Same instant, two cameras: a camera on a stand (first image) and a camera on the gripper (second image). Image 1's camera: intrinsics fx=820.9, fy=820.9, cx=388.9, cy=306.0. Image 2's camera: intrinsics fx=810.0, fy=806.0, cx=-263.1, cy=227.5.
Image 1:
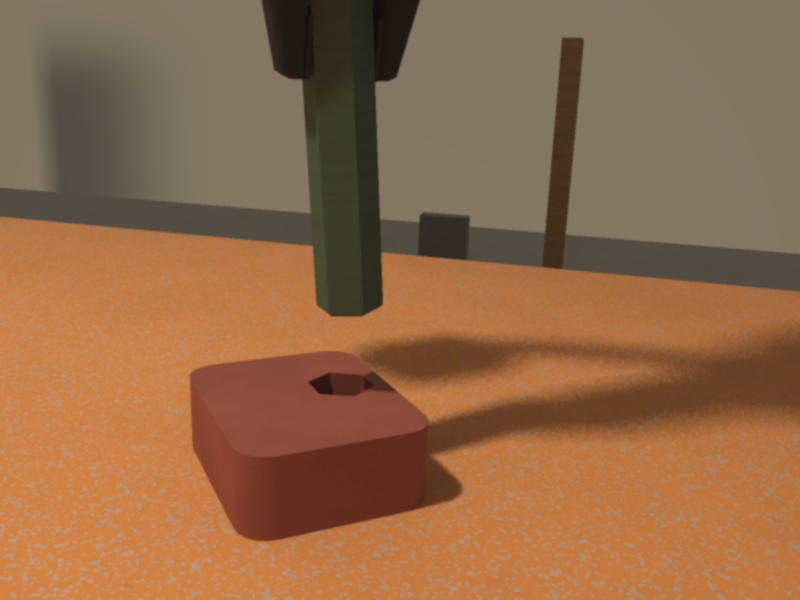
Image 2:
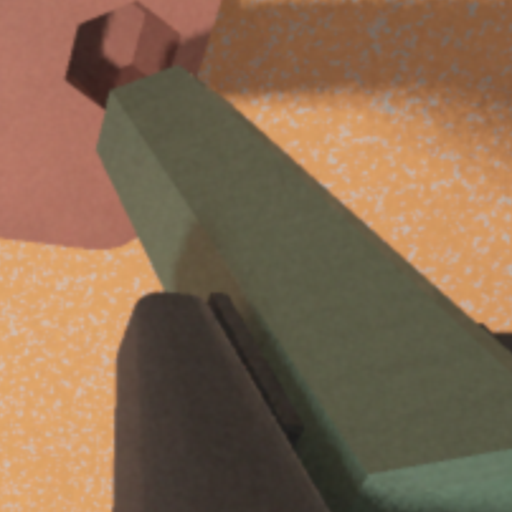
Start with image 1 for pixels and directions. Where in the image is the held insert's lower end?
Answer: (349, 307)
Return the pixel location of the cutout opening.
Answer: (341, 384)
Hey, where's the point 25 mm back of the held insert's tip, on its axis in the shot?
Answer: (346, 237)
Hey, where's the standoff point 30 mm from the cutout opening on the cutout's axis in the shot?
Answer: (342, 304)
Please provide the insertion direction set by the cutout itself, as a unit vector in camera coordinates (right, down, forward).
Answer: [-0.03, 0.96, 0.28]
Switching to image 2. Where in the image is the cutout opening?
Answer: (121, 57)
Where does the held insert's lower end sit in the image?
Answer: (159, 124)
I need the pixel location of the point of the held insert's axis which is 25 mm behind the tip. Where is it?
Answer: (195, 171)
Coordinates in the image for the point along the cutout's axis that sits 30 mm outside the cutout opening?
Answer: (165, 94)
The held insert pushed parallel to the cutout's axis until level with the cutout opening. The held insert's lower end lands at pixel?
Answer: (116, 84)
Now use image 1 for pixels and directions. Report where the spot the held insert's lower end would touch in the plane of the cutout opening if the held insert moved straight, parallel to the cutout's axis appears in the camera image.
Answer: (348, 389)
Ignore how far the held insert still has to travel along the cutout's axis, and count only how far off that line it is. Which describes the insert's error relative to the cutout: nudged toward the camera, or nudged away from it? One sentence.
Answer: It's nudged toward the camera.
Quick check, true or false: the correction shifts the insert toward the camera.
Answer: False
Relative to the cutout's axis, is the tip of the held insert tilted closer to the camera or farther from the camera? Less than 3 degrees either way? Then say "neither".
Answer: neither
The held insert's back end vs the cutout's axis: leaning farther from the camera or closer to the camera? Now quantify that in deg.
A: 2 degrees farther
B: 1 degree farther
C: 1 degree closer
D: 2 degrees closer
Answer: D
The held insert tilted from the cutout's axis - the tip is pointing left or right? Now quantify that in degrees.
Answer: 4 degrees right
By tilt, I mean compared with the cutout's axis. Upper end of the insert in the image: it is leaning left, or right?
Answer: left
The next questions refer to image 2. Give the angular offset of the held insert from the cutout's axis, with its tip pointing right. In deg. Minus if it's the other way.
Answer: 4
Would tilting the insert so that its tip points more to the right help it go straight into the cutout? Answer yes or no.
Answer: no
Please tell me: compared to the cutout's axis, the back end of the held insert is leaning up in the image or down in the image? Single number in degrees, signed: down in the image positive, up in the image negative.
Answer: 0
